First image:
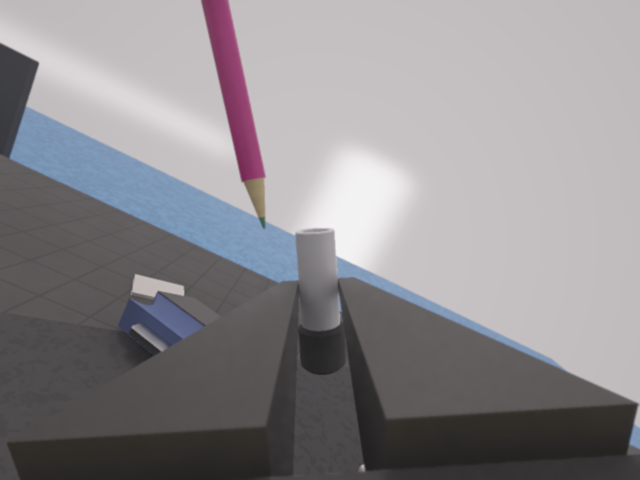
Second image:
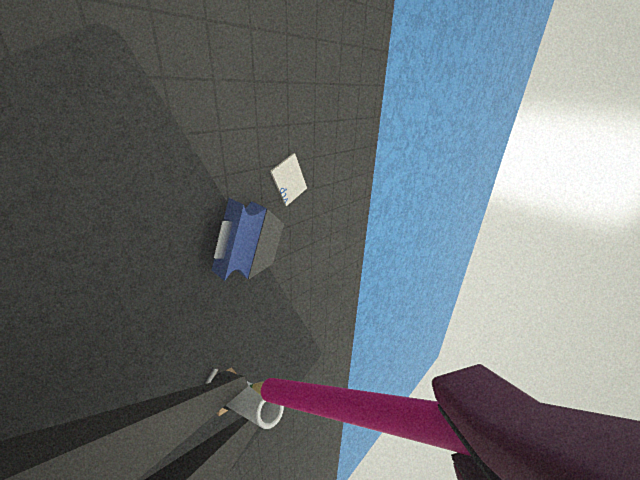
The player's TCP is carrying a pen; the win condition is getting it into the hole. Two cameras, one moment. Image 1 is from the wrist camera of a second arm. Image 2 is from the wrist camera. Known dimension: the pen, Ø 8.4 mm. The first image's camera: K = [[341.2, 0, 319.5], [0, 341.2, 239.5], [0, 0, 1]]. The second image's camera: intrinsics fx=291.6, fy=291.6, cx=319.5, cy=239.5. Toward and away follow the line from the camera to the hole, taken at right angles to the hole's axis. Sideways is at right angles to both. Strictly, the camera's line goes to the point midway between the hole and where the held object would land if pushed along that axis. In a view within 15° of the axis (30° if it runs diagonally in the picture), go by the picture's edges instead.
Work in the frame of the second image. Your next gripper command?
Swing the pen's tail end 5 deg toward the bottom of the picture and 6 deg further from the camera, pivoting on its leading end. Shift the pen 5 mm toward the bottom of the picture and 17 mm further from the camera. Then push it straight in.
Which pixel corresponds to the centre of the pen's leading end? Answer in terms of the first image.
x=264, y=229
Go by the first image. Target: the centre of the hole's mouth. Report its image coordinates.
x=315, y=230
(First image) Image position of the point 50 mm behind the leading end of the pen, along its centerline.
x=231, y=76
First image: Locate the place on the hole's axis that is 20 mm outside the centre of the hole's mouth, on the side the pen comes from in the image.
x=311, y=173
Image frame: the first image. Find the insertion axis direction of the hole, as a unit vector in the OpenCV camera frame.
[0.06, 0.98, 0.16]
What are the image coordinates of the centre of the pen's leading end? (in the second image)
x=250, y=385
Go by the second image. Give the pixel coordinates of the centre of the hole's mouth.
x=271, y=410
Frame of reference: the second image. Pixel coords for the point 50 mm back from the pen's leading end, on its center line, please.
x=325, y=400
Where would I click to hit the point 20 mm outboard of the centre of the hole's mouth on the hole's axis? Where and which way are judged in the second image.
x=298, y=424
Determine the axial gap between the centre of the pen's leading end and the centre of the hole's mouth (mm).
2 mm
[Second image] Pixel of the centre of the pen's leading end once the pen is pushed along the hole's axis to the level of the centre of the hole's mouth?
x=248, y=384
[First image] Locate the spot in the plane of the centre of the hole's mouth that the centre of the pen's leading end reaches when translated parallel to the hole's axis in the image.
x=265, y=235
